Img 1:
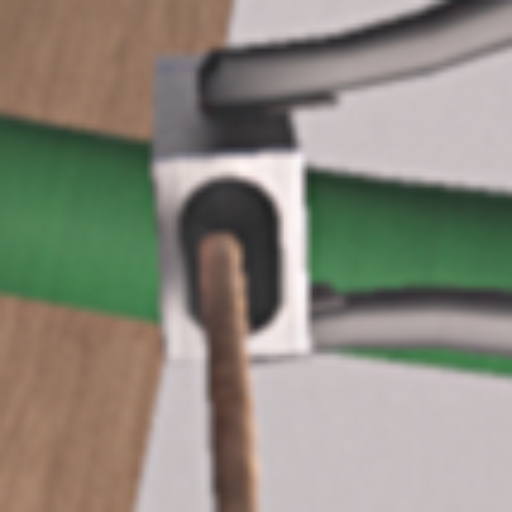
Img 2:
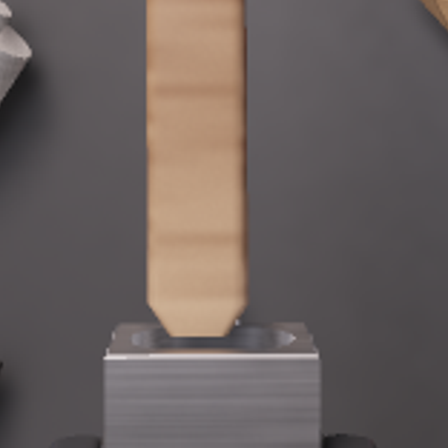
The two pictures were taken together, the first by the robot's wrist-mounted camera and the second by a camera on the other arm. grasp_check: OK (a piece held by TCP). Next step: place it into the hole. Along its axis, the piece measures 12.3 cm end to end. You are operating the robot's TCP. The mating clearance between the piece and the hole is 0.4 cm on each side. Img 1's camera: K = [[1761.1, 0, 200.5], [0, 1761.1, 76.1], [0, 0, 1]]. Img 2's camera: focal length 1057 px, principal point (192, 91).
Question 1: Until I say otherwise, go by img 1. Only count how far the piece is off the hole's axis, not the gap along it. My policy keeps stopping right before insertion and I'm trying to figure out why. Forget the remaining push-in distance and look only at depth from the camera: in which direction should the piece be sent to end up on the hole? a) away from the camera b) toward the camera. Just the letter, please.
b
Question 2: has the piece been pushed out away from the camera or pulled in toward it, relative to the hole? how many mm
pushed out away from the camera, 1.6 mm
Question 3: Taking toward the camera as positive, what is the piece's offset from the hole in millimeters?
-1.6 mm
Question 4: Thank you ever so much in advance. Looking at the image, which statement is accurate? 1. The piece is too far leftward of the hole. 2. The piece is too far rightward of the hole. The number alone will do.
1
